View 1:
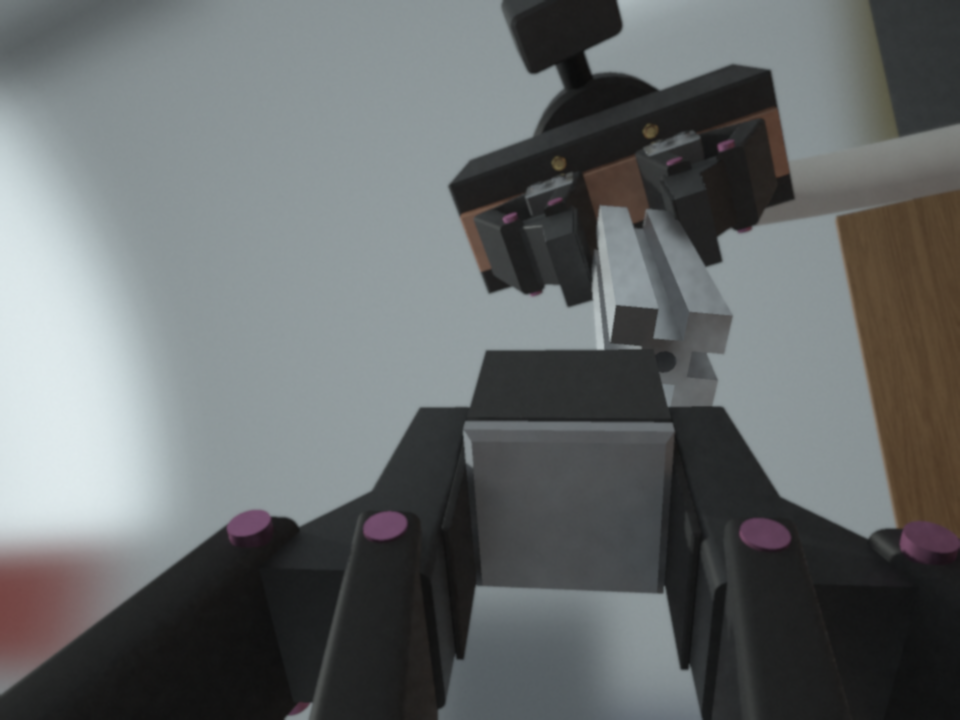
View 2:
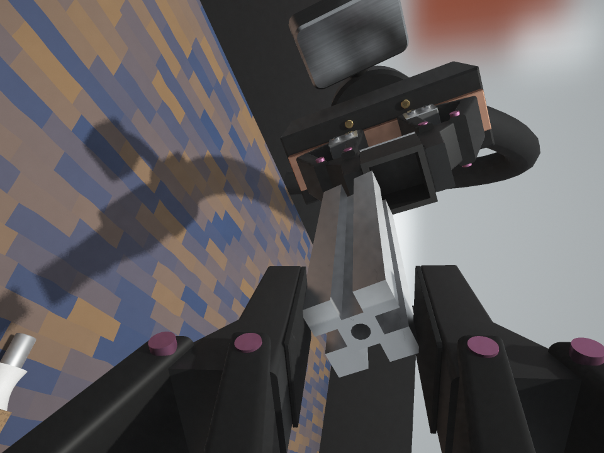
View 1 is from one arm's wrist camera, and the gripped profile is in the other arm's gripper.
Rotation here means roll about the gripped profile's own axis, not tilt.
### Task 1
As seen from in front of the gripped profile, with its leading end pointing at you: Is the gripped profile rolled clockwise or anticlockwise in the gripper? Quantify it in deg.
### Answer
clockwise, 23 deg
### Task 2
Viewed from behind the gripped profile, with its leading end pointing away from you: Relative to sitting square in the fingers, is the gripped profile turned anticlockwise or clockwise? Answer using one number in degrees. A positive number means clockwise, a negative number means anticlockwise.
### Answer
-23
